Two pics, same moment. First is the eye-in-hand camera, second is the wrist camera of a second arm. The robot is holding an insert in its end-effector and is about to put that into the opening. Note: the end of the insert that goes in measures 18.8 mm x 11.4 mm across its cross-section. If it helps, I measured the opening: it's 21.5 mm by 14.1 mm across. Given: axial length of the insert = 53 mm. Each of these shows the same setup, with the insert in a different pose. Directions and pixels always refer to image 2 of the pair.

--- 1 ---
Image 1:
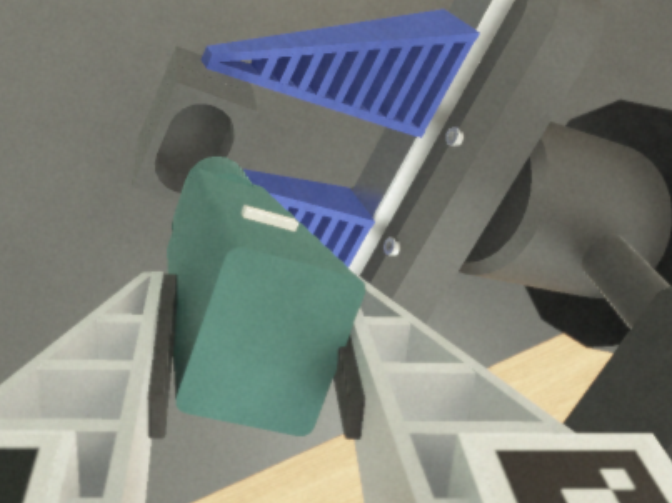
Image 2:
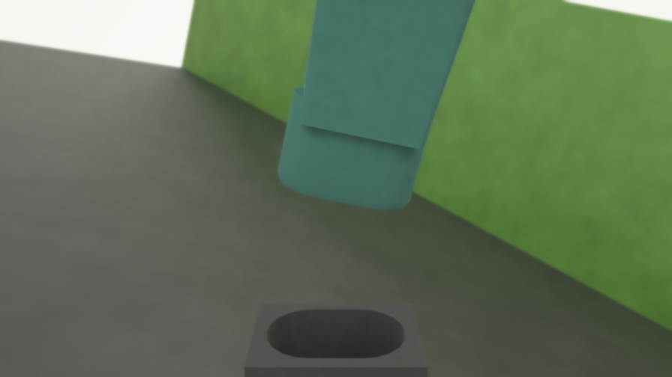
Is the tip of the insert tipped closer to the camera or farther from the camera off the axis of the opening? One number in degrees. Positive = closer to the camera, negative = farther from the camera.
-0.7

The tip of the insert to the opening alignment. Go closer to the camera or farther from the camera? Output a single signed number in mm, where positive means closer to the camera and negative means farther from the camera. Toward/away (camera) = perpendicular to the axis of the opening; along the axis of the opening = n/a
-2

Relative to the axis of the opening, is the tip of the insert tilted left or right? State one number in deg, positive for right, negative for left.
-12.6
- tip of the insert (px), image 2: x=343, y=190
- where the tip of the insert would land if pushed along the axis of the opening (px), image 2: x=342, y=338

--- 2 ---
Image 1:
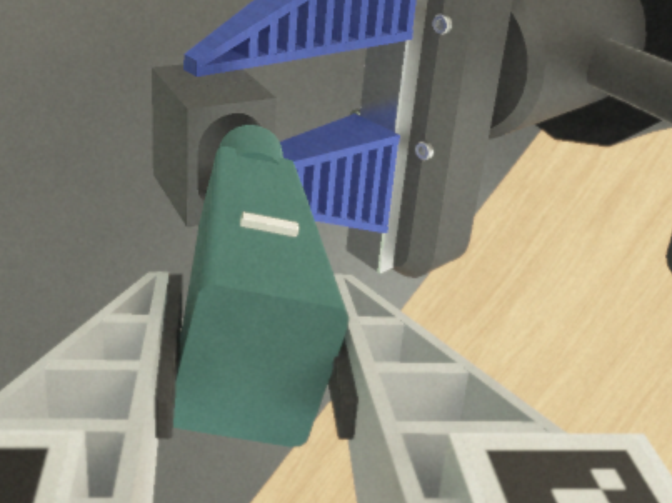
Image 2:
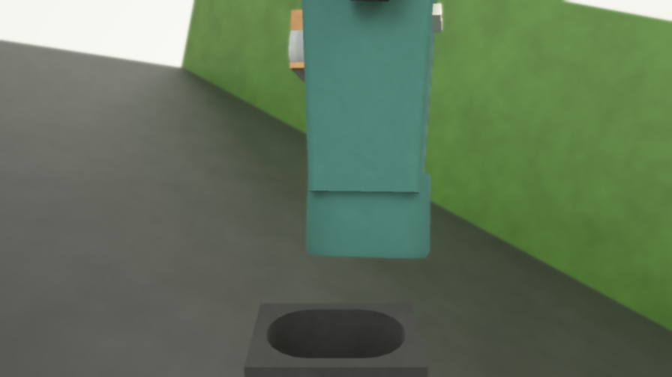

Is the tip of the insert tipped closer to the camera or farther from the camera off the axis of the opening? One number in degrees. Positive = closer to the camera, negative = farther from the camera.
21.3

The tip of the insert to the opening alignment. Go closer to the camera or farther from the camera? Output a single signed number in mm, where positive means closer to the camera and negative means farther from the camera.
2

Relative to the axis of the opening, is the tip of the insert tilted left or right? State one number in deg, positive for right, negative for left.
-0.8
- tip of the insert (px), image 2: x=366, y=255
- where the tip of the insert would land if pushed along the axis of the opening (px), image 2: x=365, y=324

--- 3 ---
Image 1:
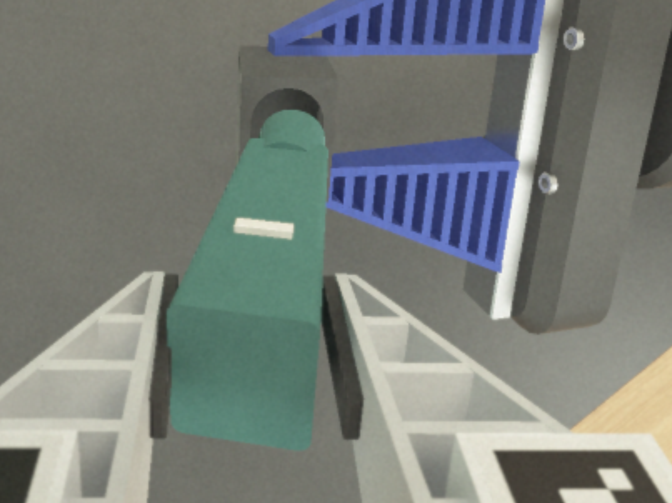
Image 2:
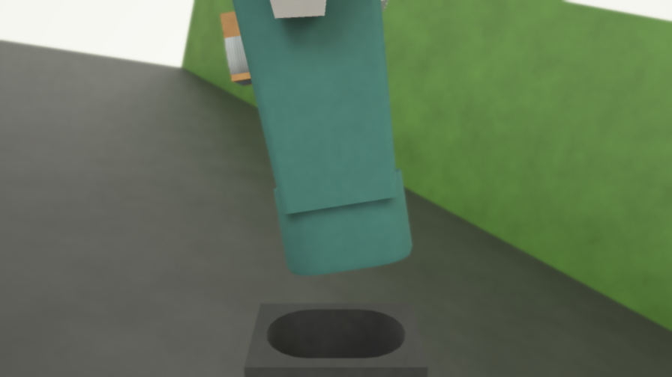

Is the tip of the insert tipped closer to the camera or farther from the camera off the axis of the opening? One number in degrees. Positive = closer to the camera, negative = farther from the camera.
10.7

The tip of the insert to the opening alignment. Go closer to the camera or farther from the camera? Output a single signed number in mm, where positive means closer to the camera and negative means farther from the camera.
0

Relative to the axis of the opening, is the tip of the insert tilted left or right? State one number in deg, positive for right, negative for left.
9.2
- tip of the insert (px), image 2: x=350, y=260
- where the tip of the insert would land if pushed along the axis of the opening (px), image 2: x=349, y=332

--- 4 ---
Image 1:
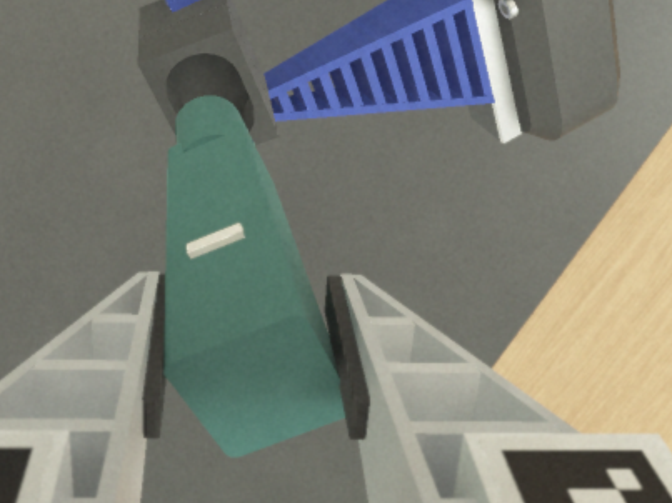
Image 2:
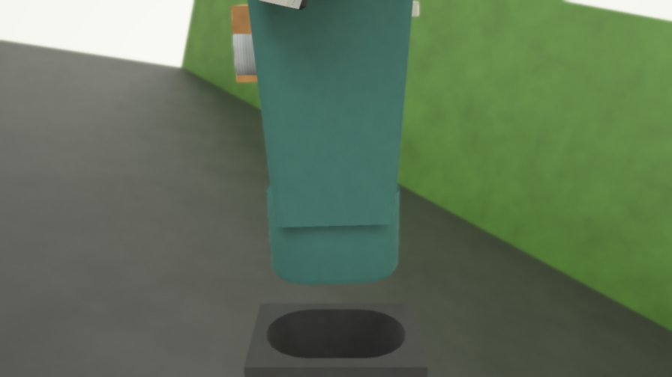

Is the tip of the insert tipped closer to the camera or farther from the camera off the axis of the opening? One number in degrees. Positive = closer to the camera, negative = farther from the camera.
-2.1

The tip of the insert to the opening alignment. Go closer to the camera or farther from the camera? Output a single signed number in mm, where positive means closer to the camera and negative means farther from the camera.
0

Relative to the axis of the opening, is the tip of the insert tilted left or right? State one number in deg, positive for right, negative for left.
1.0
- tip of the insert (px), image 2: x=334, y=266
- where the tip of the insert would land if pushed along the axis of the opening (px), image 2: x=334, y=332
